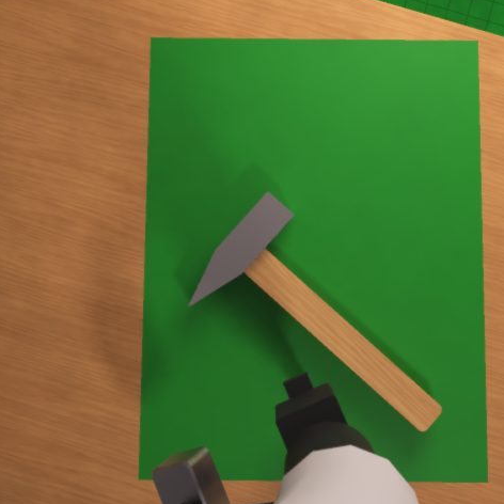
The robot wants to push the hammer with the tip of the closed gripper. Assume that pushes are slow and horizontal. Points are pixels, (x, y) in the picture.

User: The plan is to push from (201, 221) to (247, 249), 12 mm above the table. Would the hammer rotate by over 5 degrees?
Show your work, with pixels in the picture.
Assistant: In the picture, it goes mostly right.
The center of mass is at (254, 254).
The push's line passes through the center of mass.
Pushing right, through the center of mass, slides it with almost no turn.
Answer: No
